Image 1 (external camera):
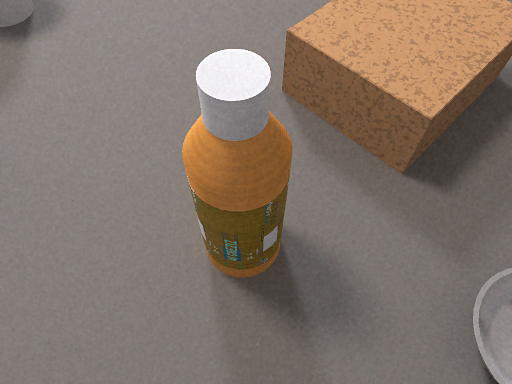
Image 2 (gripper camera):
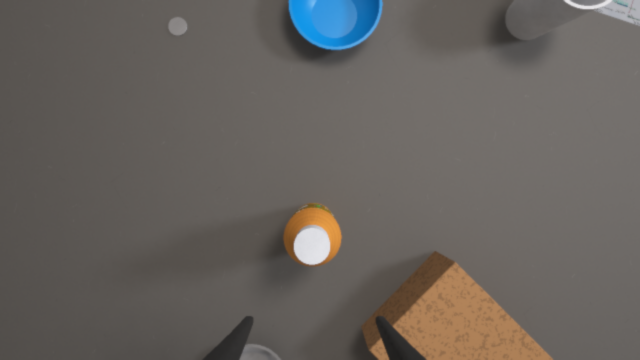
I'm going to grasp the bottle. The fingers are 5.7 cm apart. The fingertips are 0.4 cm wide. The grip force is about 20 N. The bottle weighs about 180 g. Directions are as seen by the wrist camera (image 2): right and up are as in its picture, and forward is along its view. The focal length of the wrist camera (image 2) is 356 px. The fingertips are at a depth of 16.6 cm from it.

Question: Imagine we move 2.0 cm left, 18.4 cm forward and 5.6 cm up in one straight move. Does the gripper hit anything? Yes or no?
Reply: No

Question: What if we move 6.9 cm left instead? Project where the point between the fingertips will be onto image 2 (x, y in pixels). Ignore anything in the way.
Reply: (167, 320)

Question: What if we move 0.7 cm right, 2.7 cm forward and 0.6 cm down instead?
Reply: (328, 310)
